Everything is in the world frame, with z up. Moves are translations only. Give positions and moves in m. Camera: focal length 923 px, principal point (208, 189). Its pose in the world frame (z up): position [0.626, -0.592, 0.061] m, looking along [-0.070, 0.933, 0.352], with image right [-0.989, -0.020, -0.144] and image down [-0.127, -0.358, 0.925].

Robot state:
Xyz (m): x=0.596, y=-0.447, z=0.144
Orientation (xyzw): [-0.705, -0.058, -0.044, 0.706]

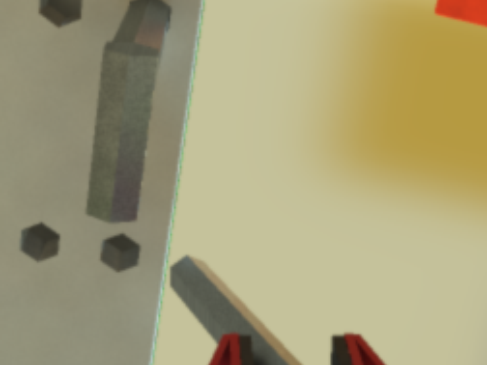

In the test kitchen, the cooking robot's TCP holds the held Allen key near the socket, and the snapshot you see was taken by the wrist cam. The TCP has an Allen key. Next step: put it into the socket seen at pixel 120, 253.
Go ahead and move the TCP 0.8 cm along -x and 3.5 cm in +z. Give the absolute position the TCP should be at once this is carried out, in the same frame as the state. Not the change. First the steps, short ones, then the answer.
Now at x=0.596, y=-0.447, z=0.144
Move by x=-0.008, y=0.000, z=0.035
x: 0.596 - 0.008 = 0.588
y: -0.447 + 0.000 = -0.447
z: 0.144 + 0.035 = 0.179
Answer: x=0.588, y=-0.447, z=0.179
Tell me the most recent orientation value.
[-0.705, -0.058, -0.044, 0.706]
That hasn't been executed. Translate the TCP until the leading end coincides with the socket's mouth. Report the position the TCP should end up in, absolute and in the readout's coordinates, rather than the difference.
x=0.611, y=-0.443, z=0.143
